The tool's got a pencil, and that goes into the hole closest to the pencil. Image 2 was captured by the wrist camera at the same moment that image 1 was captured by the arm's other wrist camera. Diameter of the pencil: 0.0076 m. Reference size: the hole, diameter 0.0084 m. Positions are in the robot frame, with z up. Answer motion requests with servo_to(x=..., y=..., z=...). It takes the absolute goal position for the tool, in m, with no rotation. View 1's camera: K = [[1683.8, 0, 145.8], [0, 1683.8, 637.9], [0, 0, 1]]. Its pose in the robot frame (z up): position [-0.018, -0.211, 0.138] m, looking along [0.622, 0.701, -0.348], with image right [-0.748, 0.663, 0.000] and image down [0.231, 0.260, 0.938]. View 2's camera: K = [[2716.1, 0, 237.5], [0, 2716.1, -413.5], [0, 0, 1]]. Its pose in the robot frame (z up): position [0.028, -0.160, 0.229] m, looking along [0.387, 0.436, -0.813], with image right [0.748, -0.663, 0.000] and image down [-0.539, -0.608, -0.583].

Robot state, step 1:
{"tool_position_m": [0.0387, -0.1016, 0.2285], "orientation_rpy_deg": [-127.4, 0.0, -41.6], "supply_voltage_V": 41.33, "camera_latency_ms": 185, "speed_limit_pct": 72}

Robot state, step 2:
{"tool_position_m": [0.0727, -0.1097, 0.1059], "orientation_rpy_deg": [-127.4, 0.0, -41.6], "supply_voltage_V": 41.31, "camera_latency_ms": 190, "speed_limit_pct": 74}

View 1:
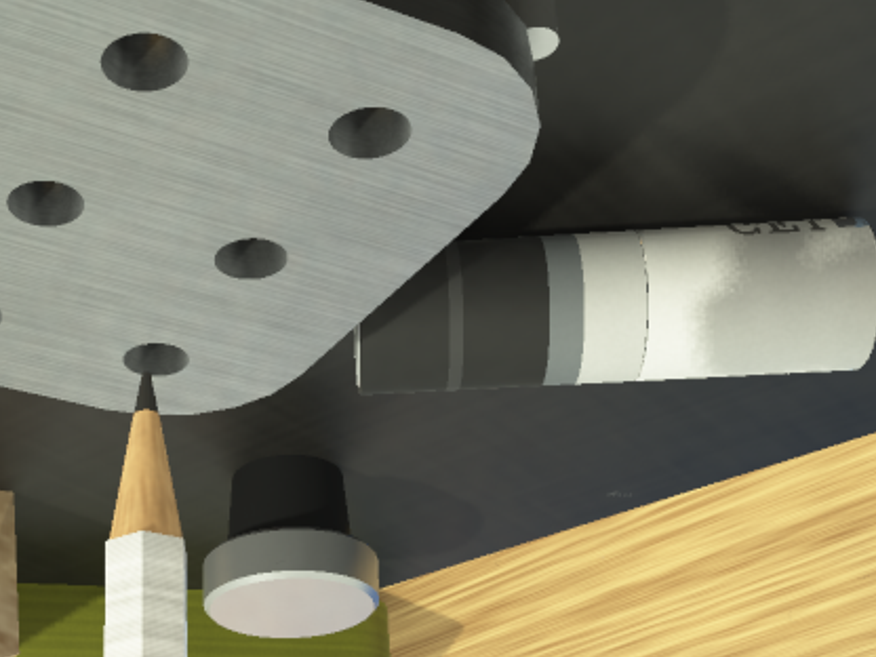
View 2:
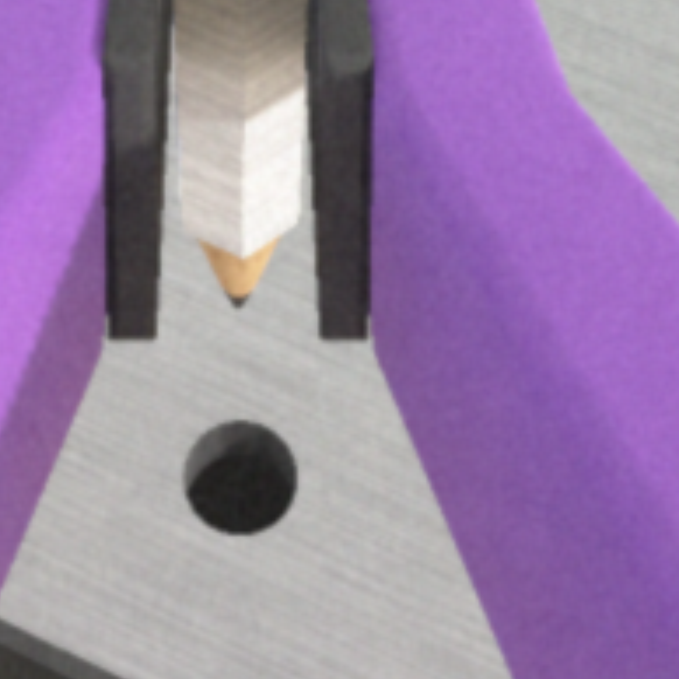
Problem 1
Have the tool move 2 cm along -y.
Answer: servo_to(x=0.0727, y=-0.1297, z=0.1059)

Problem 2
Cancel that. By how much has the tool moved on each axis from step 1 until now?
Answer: [0.0340, -0.0081, -0.1226]

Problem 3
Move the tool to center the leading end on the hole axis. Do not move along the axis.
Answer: servo_to(x=0.0726, y=-0.1101, z=0.1059)
